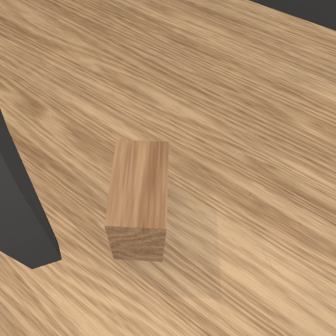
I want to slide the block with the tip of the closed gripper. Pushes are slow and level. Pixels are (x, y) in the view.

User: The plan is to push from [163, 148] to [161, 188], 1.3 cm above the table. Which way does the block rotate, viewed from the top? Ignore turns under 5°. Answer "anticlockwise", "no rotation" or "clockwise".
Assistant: clockwise
